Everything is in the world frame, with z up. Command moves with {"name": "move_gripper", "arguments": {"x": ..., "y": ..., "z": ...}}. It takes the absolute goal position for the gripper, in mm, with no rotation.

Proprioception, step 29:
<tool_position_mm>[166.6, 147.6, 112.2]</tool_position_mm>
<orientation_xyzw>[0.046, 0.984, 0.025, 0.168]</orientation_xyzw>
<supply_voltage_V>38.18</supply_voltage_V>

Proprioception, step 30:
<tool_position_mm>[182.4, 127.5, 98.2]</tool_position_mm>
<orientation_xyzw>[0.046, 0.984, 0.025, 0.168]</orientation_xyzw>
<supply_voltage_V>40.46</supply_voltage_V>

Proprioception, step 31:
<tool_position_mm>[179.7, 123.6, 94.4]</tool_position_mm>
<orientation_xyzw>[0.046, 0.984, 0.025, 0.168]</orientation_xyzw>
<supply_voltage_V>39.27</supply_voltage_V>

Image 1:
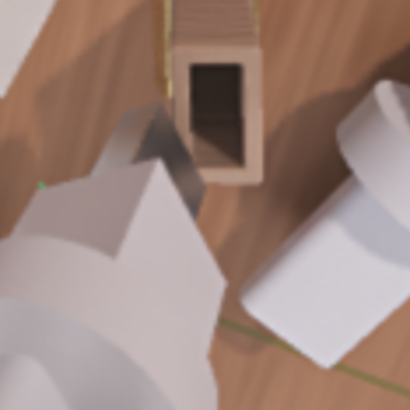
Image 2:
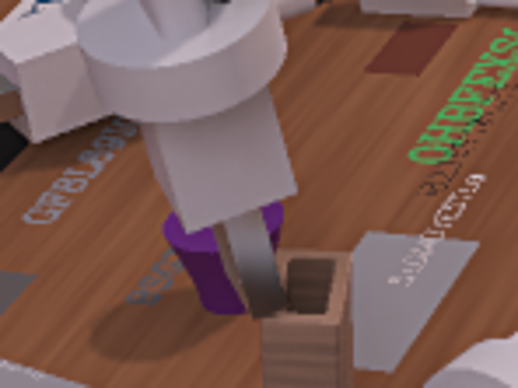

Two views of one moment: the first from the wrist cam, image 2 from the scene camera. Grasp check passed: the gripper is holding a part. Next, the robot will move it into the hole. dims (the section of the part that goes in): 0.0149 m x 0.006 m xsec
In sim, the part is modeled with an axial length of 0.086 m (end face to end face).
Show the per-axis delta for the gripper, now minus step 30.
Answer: [-2.7, -3.9, -3.8]
